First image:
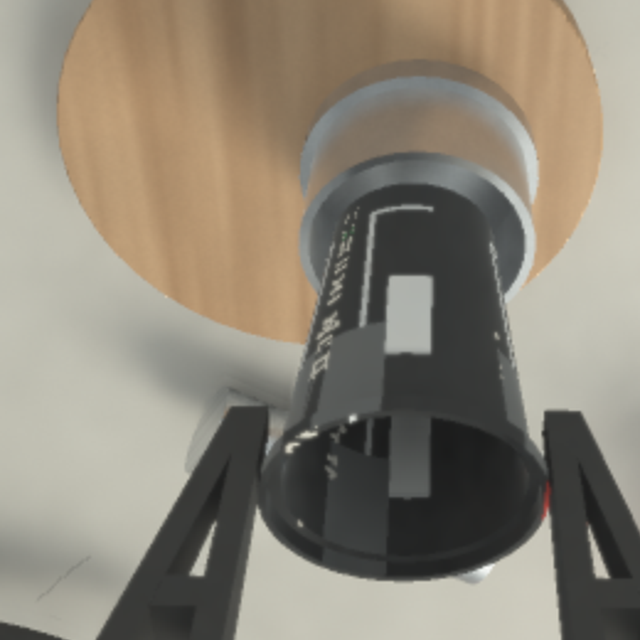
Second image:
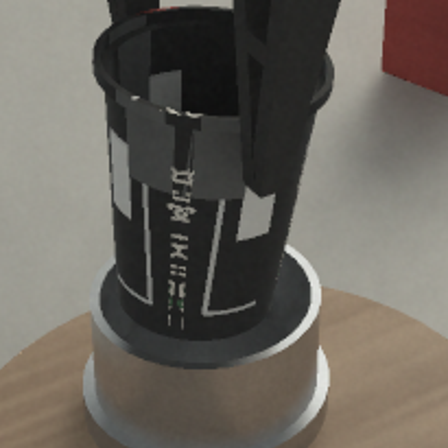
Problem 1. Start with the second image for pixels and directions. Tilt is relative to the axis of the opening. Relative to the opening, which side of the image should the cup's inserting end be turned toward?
Right
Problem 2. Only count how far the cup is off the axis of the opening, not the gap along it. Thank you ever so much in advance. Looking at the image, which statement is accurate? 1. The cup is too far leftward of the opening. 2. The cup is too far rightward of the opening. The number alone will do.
1
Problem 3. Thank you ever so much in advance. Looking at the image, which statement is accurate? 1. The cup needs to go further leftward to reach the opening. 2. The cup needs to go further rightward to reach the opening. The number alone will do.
2
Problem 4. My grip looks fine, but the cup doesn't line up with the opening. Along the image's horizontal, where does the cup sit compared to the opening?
To the left of it.
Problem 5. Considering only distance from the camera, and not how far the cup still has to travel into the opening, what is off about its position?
It is too close to the camera
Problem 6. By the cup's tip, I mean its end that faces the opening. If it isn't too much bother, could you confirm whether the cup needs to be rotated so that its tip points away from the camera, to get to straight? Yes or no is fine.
Yes
